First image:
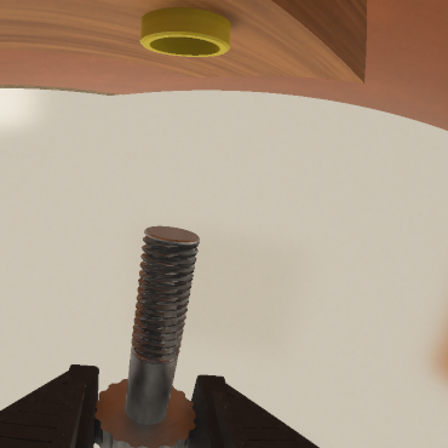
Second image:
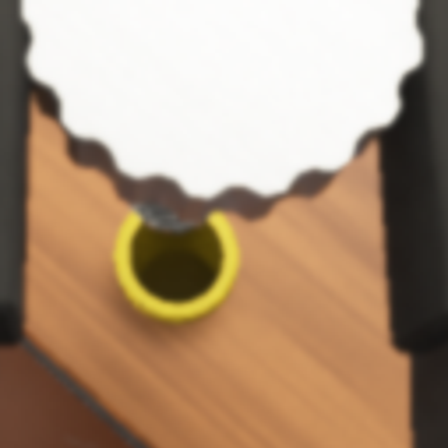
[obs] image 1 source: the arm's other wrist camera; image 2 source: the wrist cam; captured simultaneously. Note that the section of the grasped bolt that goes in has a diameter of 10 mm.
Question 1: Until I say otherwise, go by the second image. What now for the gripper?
Tilt the grasped bolt's back end 3.9° left, pivoting on its tip. Move the grasped bolt 2 mm down in the image. Then guide it straight in.

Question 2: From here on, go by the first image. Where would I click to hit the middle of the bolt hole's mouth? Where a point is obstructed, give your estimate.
(184, 46)

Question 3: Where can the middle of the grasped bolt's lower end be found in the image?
(172, 232)

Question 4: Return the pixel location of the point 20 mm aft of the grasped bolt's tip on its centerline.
(157, 332)

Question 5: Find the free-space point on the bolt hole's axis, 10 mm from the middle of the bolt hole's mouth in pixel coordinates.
(181, 104)

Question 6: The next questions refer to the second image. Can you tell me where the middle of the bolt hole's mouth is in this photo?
(176, 255)

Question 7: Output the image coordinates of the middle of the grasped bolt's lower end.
(172, 177)

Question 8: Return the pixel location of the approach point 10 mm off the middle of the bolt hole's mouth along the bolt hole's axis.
(175, 239)

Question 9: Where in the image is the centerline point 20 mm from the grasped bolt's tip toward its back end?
(187, 120)

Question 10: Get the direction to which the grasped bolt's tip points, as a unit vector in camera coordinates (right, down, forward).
[0.01, 0.39, 0.92]

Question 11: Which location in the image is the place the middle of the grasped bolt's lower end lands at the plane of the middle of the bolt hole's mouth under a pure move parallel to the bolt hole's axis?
(176, 239)

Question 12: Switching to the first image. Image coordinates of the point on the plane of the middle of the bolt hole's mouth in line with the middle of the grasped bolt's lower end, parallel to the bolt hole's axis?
(183, 49)
